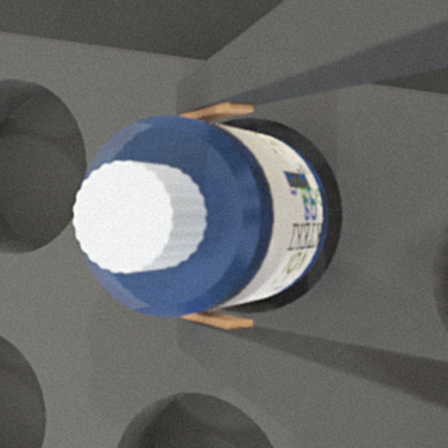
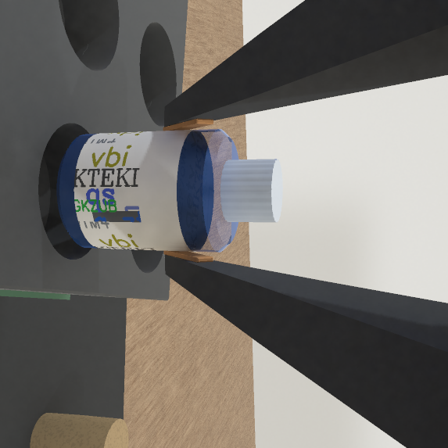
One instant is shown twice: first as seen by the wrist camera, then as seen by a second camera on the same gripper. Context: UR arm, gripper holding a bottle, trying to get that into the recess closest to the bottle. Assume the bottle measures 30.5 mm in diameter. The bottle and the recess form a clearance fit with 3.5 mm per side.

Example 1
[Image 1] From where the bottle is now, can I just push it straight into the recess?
Yes. It's lined up and straight, so guide it straight in.
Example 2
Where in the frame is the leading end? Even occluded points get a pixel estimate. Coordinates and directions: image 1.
[251, 216]
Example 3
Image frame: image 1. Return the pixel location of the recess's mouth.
[246, 216]
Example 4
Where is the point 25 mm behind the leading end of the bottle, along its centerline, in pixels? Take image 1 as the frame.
[200, 216]
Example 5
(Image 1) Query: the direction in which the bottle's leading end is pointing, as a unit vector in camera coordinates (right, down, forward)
[0.41, -0.07, 0.91]
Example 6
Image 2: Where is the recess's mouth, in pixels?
[75, 191]
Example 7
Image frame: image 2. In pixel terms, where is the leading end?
[82, 191]
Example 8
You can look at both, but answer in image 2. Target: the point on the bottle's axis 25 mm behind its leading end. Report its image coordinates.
[168, 191]
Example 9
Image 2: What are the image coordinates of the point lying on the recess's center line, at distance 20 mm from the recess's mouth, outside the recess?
[142, 191]
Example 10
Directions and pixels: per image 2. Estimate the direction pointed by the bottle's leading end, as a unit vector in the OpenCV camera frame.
[-0.93, -0.02, 0.35]
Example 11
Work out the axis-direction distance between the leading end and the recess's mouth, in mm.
3.2 mm
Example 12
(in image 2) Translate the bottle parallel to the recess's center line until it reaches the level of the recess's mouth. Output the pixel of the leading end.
[71, 191]
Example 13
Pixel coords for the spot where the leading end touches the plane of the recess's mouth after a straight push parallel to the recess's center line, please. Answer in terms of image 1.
[257, 216]
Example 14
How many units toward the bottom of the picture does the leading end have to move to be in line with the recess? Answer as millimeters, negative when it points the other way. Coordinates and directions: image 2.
0.1
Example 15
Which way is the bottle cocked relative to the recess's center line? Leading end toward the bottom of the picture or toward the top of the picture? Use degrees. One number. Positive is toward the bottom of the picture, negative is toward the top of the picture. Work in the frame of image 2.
0
